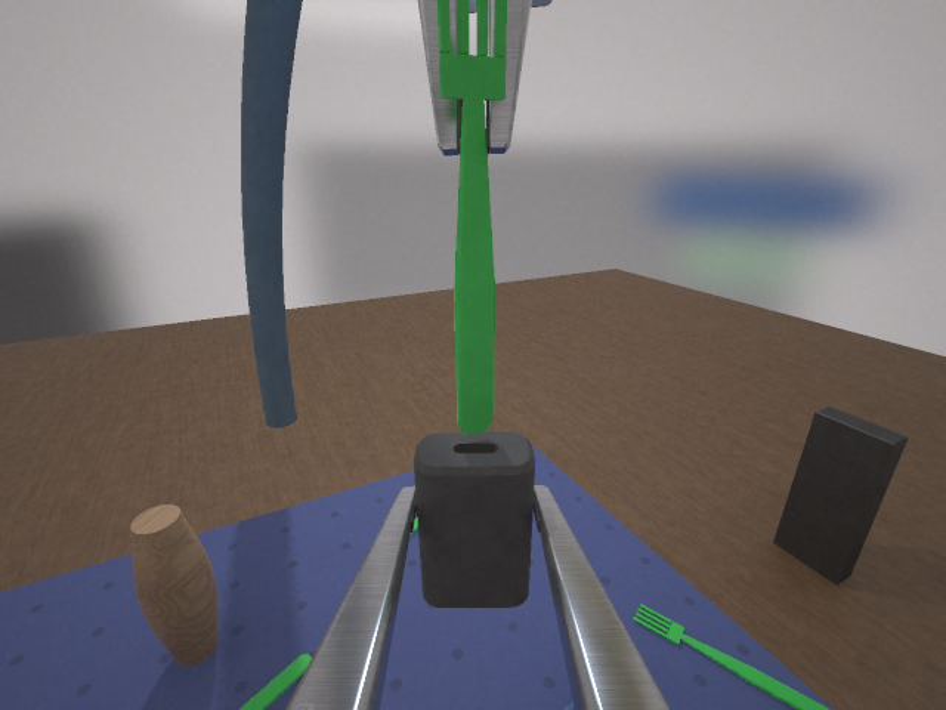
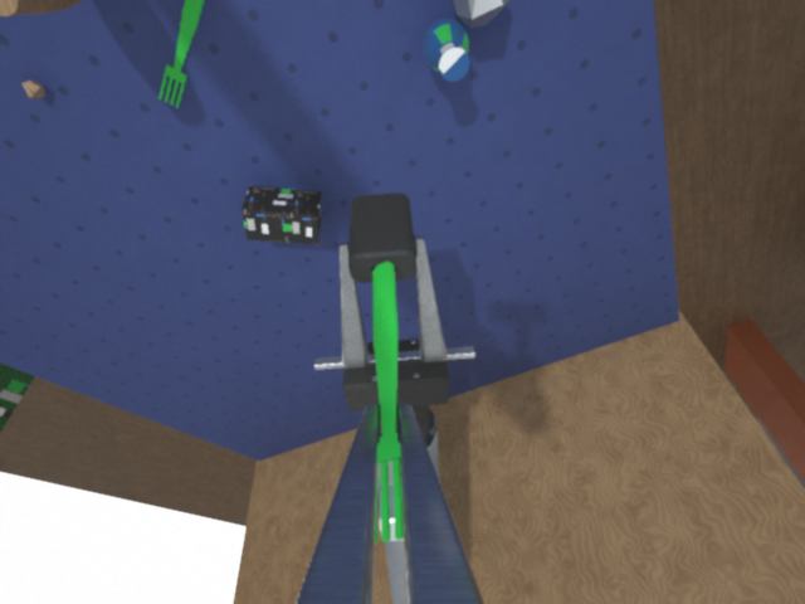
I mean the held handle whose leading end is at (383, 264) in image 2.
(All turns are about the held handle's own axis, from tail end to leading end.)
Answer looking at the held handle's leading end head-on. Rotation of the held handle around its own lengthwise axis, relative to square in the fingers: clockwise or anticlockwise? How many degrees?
Clockwise, 29°
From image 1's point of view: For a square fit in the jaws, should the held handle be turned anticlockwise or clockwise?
Clockwise
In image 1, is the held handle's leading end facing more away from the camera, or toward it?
Away
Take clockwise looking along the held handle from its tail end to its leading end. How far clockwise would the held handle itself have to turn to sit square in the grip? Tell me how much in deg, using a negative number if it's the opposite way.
29
